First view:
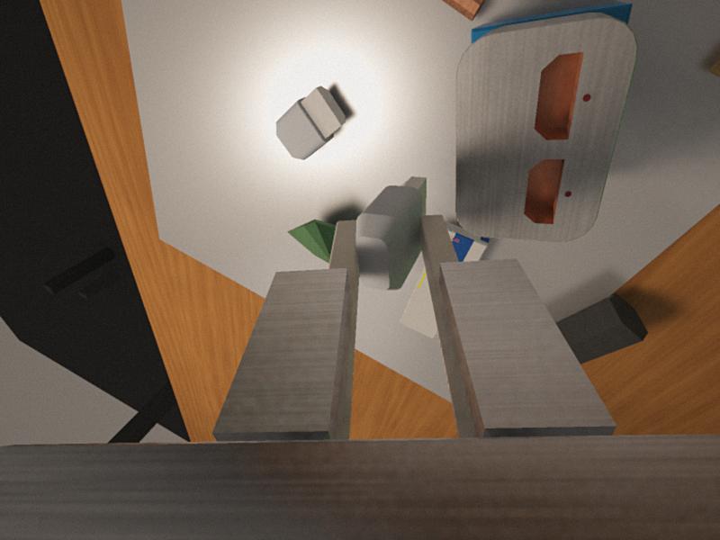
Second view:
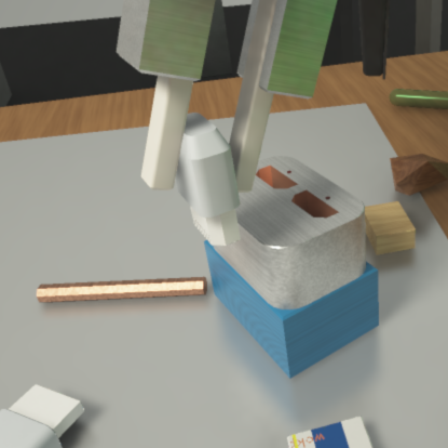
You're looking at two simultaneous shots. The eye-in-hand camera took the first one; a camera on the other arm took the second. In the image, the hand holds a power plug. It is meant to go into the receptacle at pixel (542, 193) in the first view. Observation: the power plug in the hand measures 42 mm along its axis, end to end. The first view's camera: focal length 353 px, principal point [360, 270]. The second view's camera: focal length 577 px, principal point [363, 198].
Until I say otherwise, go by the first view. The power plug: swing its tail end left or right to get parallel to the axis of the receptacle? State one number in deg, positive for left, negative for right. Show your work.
Tip at [414, 205]
30 mm back along its center line: [386, 244]
If it were straight, that would be at [387, 245]
The difference has a component of 1.2 px left
At about 3.04 px/mm, that's 1.2 / 3.04 = 0.4 mm
Its tail end leans asin(0.4 / 30) = 1° that way, so its tip points right
Final answer: -1

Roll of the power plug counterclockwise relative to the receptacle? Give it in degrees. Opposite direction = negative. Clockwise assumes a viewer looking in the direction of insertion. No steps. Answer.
-3

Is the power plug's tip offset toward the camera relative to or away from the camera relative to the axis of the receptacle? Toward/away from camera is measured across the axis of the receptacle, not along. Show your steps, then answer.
The first view: tip at [414, 205], receptacle at [542, 193]
The second view: tip at [215, 230], receptacle at [312, 204]
Let g be the gap along the axis, d the offset away from the first view's camera, and s the offset to the right in the first view
s ≈ -41.0 mm
In the first view it looks 2.6 mm out along the axis: 0.4 g + 0.85 d + 0.33 s = 2.6
In the second view it looks -6.2 mm out along the axis: 0.85 g - 0.51 d + 0.14 s = -6.2
Solving: g = 8.5 mm, d = 15.0 mm
Final answer: Away

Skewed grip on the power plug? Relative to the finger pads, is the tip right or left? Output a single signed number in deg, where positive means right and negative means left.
22
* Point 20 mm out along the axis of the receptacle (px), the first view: [540, 219]
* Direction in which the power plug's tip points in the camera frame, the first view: [0.41, -0.56, 0.72]
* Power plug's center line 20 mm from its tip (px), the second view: [205, 182]
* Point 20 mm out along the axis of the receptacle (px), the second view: [308, 161]
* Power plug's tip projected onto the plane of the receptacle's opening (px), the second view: [218, 248]
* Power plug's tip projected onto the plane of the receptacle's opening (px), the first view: [420, 196]

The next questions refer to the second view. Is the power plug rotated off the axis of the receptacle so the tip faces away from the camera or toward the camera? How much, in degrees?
0°
